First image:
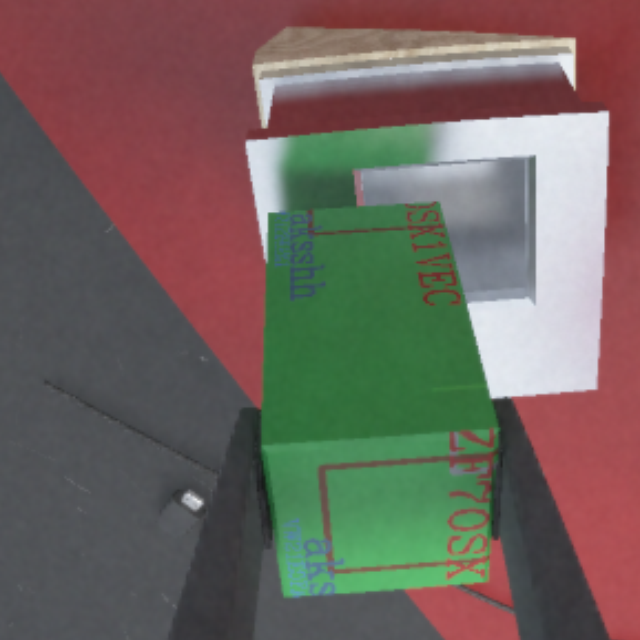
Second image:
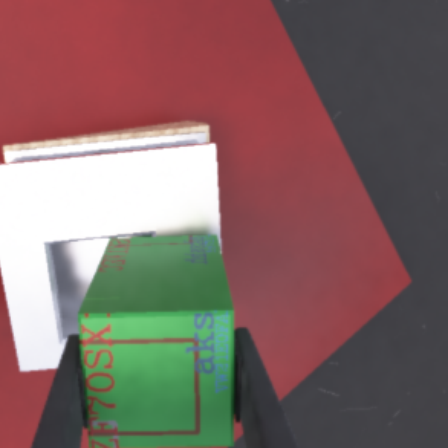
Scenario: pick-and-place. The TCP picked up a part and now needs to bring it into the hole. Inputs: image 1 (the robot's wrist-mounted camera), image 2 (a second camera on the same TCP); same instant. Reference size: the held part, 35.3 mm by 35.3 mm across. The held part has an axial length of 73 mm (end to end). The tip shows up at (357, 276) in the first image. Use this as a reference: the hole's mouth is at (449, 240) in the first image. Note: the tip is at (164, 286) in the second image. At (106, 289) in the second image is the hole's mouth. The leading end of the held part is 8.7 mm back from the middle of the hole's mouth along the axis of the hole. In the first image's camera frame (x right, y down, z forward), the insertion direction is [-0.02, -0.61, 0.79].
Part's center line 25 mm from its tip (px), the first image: (364, 345)
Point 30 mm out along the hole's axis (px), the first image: (462, 316)
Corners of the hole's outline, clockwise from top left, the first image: (360, 175), (528, 161), (529, 301), (375, 314)
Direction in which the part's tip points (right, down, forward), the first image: [-0.07, -0.62, 0.78]
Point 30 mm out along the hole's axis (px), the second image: (100, 321)
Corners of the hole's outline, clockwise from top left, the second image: (47, 245), (152, 235), (161, 331), (62, 340)
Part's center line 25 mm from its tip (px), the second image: (163, 312)
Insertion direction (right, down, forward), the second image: [-0.01, -0.36, 0.93]
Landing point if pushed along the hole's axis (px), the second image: (164, 278)
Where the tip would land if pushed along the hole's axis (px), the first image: (357, 256)
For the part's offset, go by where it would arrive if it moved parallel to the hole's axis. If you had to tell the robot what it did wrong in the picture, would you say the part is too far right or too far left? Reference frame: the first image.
I'd say it's too far left.
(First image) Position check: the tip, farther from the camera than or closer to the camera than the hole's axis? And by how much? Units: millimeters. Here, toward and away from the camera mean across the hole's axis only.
1.7 mm farther
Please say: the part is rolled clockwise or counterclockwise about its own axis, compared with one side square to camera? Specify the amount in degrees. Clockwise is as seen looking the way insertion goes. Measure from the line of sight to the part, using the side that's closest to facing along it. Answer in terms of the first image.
3 deg clockwise
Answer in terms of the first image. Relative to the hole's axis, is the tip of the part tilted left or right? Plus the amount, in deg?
3 deg left
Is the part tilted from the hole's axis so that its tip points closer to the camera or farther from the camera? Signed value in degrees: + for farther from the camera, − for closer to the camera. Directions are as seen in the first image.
-1
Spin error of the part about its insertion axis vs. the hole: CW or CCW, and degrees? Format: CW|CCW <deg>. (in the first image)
CW 3
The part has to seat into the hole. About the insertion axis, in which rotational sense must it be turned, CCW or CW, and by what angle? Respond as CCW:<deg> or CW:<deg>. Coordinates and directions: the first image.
CCW:3
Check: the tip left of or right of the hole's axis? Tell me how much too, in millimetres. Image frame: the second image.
20.2 mm right
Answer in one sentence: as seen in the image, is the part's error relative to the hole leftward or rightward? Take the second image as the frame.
Its error is rightward.
